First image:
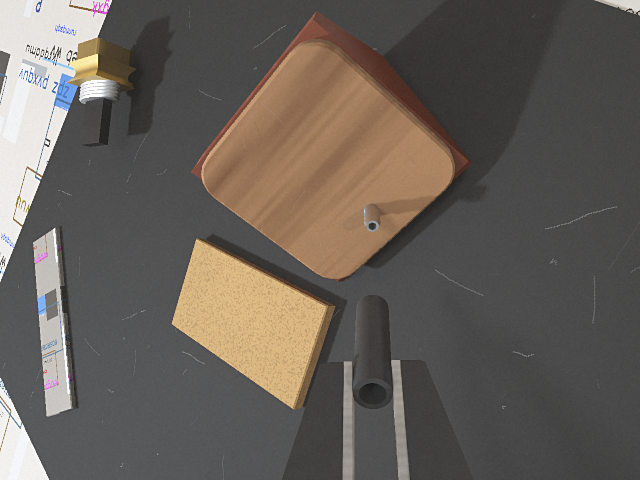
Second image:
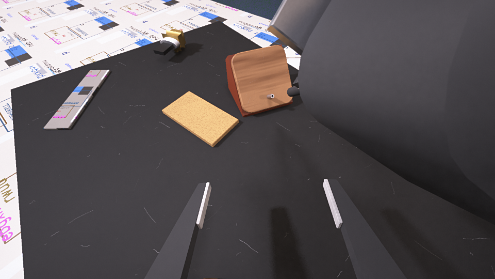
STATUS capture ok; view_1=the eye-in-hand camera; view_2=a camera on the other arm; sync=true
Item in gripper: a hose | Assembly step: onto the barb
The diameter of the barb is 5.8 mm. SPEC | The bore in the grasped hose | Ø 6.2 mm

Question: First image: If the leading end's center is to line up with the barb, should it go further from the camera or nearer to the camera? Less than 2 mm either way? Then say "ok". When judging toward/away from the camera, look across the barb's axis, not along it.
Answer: ok
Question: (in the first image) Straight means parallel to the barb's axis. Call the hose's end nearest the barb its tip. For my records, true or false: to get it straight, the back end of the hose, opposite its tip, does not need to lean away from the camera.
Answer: False
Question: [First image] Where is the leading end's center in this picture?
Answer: [372, 307]
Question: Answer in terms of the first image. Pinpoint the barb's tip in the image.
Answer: [372, 226]
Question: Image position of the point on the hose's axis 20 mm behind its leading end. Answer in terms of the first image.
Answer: [372, 352]
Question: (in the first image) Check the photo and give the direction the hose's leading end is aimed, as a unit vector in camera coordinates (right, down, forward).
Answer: [0.08, -0.45, 0.89]
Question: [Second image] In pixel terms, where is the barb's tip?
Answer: [272, 96]
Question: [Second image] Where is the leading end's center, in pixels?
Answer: [290, 92]
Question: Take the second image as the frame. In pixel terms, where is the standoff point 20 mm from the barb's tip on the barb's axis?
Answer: [279, 95]
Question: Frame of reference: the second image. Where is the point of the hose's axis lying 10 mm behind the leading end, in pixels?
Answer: [296, 90]
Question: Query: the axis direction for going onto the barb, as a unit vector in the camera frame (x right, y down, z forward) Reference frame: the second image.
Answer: [-0.26, -0.16, 0.95]
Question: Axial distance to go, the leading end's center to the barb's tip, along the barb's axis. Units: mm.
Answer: 48 mm
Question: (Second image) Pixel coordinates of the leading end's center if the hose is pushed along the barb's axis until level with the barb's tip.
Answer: [272, 95]
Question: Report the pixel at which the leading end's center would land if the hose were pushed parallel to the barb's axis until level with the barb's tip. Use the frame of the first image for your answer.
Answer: [369, 225]
